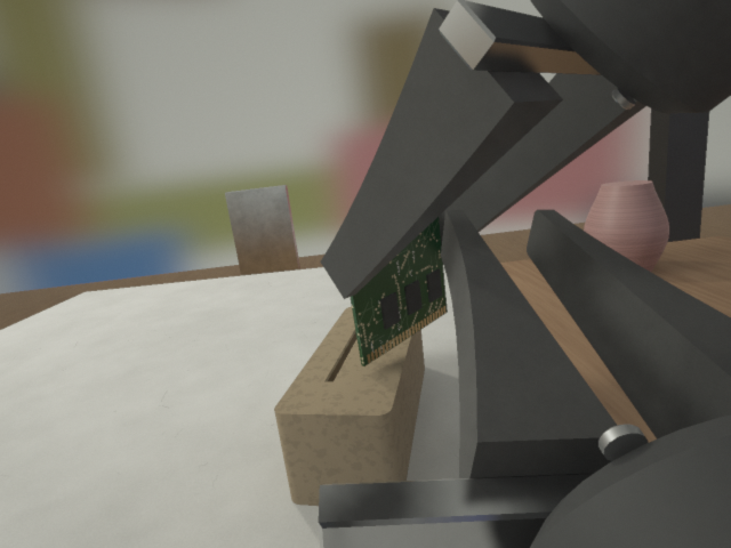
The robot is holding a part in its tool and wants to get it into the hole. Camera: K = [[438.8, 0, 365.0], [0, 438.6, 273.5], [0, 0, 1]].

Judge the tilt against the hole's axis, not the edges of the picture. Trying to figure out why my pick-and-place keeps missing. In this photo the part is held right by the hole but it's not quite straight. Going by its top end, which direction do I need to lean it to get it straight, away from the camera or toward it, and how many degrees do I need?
Away from the camera, 4°

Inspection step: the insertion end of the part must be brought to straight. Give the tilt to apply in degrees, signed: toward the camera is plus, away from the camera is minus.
4°

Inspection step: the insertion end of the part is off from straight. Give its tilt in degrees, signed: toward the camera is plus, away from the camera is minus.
-4°

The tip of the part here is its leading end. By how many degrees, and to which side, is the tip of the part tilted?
2° to the right

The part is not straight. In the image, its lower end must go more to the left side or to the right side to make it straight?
left

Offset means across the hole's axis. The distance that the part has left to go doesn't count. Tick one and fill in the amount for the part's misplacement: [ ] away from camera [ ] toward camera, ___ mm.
Toward camera, 5.6 mm

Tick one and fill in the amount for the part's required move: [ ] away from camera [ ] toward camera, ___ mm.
Away from camera, 5.6 mm

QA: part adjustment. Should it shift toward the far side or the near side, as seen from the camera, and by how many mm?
Far side, 5.6 mm

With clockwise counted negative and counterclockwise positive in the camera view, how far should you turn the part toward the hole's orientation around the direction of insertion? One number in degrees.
+34°

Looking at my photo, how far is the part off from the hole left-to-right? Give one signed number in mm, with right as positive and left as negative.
+25.8 mm

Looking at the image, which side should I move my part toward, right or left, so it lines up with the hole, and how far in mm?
Left, 25.8 mm

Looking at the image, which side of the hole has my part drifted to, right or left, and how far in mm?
Right, 25.8 mm
